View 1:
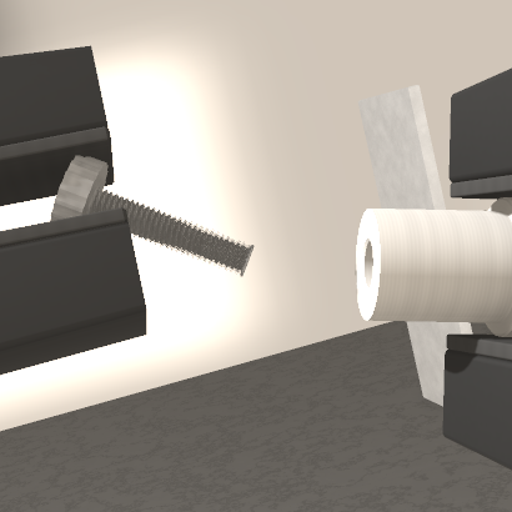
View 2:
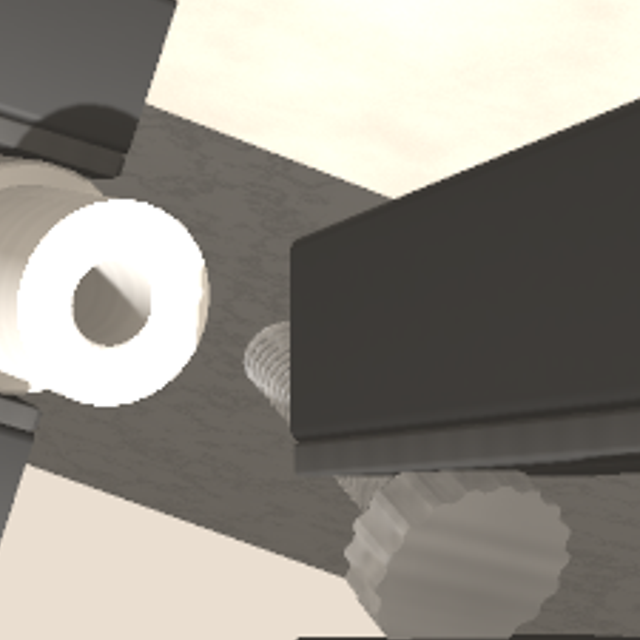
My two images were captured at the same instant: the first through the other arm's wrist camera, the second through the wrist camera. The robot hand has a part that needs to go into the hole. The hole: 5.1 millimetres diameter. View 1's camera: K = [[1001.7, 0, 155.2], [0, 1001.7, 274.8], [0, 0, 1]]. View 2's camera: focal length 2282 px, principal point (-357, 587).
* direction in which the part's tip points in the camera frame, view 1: [0.93, 0.35, -0.07]
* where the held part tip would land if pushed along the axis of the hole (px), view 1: (358, 263)
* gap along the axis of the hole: 12 mm
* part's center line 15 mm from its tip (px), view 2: (403, 496)
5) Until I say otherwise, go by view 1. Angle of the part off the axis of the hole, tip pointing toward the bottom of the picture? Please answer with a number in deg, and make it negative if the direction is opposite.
19
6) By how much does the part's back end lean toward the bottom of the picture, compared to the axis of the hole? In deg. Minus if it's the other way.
-19
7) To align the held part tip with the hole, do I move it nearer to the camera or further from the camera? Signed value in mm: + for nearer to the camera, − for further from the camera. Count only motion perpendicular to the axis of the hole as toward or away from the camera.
4
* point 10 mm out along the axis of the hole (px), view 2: (189, 324)
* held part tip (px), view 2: (276, 352)
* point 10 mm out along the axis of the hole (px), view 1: (274, 262)
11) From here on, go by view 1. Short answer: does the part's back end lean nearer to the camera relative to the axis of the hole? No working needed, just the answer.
no
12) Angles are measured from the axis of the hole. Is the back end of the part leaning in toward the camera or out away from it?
away
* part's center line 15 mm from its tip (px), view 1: (123, 214)
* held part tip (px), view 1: (248, 261)
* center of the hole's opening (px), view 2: (114, 303)
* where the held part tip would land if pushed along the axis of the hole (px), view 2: (176, 324)
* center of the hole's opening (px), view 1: (367, 264)
